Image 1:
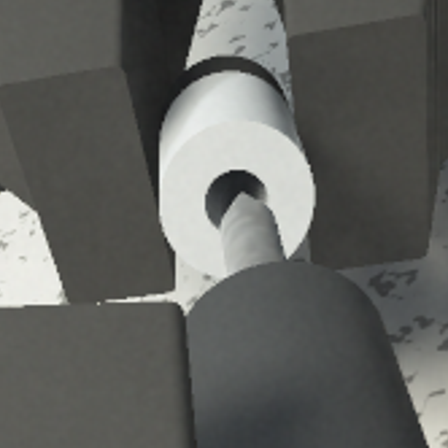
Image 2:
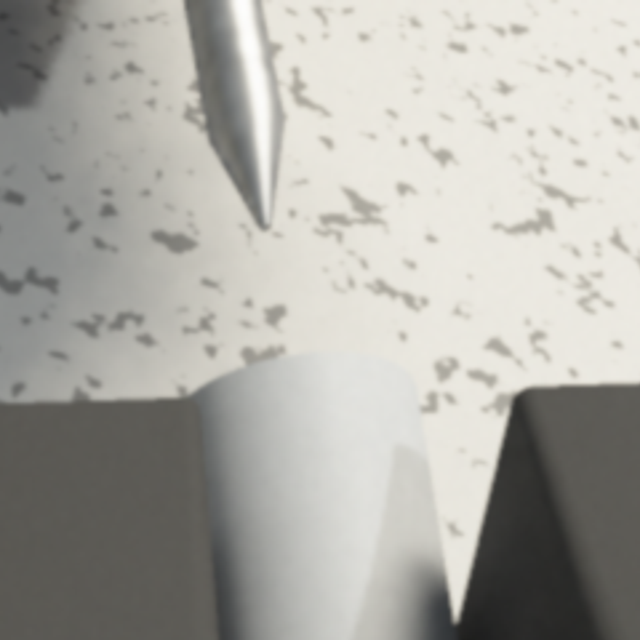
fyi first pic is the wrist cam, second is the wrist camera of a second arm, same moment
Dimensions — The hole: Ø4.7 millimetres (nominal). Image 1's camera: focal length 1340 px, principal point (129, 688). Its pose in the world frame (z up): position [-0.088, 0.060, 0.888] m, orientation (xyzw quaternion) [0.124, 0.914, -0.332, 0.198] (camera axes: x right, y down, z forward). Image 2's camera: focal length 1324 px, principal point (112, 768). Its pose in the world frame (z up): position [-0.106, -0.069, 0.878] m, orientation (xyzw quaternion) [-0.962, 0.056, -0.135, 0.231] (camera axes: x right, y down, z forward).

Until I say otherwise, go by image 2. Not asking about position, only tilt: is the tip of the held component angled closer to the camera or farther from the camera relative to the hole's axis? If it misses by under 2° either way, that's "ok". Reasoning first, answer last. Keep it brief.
Tip at (265, 227)
10 mm back along its center line: (231, 50)
If it were straight, that would be at (237, 34)
The difference has a component of 13.4 px farther from the camera
At about 15.25 px/mm, that's 13.4 / 15.25 = 0.9 mm
Its back end leans asin(0.9 / 10) = 5° that way, so its tip points closer to the camera
Final answer: Closer
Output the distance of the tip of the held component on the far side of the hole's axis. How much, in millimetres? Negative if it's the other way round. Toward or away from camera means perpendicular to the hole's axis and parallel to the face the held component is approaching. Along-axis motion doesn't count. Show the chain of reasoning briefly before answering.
Image 2: tip at (265, 227), hole at (290, 415)
Image 1: tip at (241, 196), hole at (236, 202)
Let g be the gap along the axis, d the offset away from image 2's camera, and s the offset to the right in image 2
s ≈ 0.1 mm
In image 2 it looks 8.2 mm out along the axis: 0.91 g - 0.42 d = 8.2
In image 1 it looks -0.3 mm out along the axis: 0.27 g + 0.94 d - 0.19 s = -0.3
Solving: g = 7.8 mm, d = -2.5 mm
Final answer: -2.5
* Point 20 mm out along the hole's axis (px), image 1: (250, 296)
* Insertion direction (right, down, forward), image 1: [0.02, -0.58, 0.81]
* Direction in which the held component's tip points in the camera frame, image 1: [-0.02, -0.65, 0.76]
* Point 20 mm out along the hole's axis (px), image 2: (235, 34)
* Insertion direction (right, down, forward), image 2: [0.10, 0.98, -0.20]
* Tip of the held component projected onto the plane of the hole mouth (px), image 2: (288, 390)
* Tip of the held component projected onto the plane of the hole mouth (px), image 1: (236, 166)
